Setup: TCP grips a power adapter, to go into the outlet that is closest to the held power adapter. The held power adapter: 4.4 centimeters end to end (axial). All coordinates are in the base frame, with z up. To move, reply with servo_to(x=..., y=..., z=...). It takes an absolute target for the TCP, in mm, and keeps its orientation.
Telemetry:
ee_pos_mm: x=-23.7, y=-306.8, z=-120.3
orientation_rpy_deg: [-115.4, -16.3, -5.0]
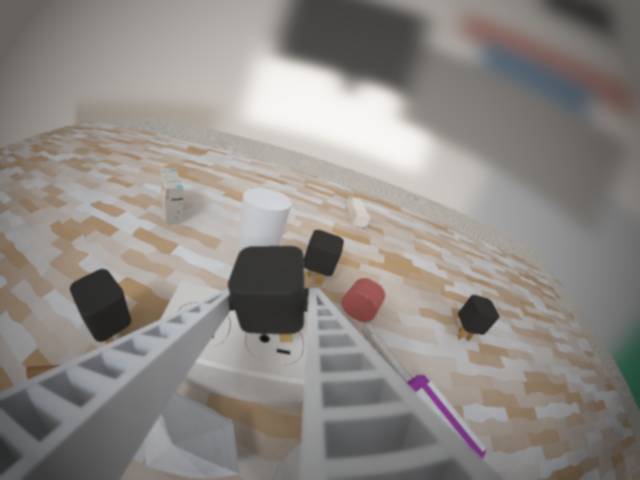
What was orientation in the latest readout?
[-115.4, -16.3, -5.0]
